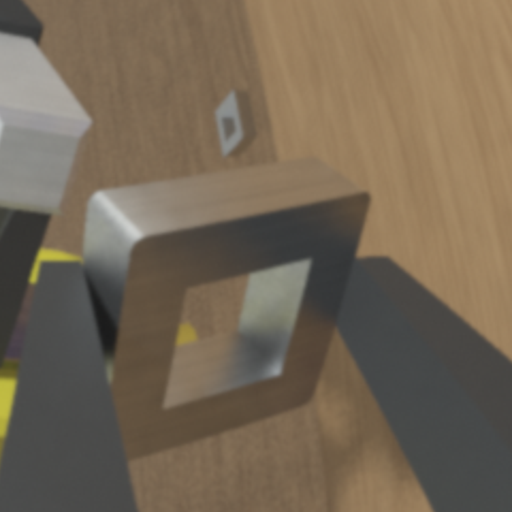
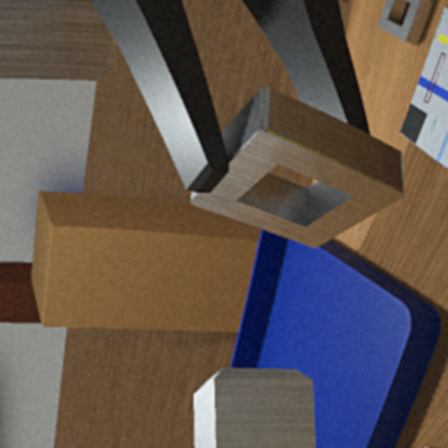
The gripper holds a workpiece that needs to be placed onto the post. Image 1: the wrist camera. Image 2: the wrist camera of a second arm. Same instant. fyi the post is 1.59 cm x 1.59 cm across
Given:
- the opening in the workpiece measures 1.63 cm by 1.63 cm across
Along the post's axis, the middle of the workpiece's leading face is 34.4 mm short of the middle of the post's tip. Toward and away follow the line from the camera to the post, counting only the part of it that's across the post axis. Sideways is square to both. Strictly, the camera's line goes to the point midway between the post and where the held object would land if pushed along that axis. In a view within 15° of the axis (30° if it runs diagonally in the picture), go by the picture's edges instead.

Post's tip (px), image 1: (31, 167)
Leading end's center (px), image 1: (193, 288)
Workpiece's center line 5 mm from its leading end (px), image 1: (216, 312)
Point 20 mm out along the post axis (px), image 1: (64, 233)
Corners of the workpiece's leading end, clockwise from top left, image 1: (87, 191), (320, 153), (270, 360), (63, 416)
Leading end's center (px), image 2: (293, 198)
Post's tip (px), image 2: (249, 375)
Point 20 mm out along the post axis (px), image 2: (242, 260)
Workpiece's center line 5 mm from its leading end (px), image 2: (294, 176)
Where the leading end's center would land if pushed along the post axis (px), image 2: (311, 378)
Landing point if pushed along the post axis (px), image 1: (110, 165)

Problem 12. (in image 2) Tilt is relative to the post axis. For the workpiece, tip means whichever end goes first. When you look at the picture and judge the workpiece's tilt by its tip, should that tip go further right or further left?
The tip should go further right.

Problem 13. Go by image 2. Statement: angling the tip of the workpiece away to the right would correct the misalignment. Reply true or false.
true

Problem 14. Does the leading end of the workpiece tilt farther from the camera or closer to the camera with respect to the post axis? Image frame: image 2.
Closer

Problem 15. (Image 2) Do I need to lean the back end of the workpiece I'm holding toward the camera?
Yes.

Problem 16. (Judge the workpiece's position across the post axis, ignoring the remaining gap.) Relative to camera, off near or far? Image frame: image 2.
Far

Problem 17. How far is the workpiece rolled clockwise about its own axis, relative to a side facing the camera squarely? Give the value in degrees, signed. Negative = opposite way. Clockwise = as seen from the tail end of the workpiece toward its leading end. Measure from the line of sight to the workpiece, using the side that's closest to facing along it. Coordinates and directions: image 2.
-30

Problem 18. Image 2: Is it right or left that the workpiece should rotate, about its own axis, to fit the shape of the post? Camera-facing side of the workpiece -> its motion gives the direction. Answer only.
Left
